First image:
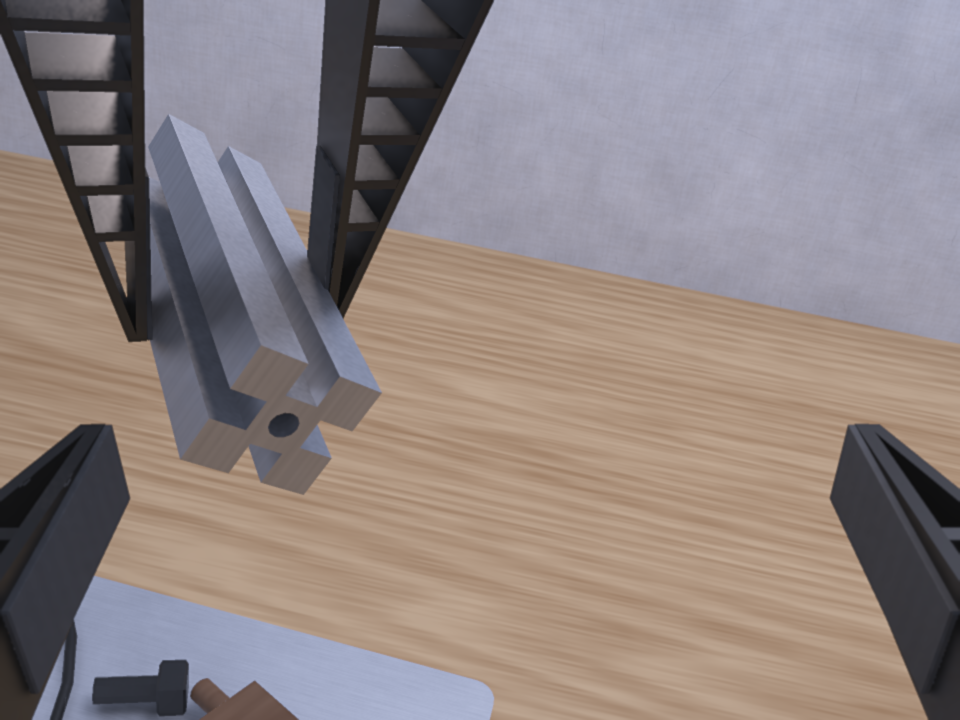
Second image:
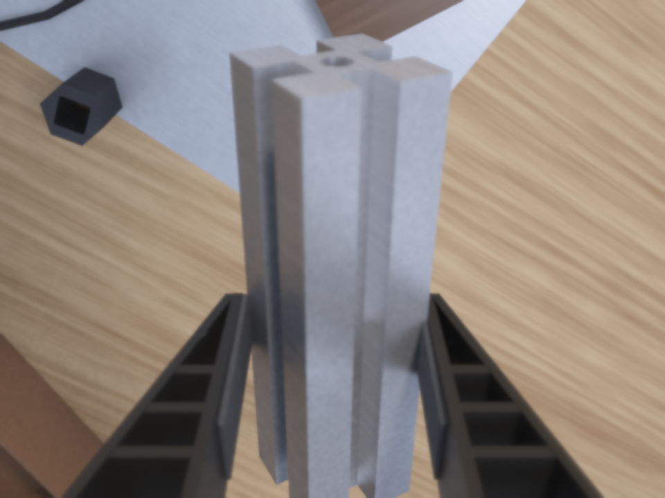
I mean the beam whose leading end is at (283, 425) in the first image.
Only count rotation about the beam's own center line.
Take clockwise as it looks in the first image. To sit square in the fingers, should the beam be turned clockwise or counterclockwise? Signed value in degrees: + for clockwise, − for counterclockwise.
-30

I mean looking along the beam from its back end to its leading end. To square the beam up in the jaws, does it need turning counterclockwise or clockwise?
clockwise
